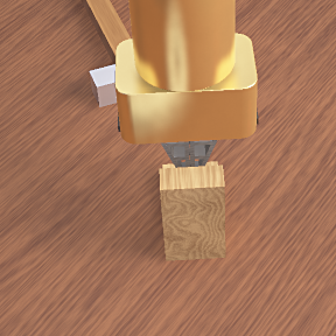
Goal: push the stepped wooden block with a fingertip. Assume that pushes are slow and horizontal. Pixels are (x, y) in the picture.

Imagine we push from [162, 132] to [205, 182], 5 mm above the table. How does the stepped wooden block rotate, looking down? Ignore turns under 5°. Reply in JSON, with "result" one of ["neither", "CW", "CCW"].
{"result": "CW"}
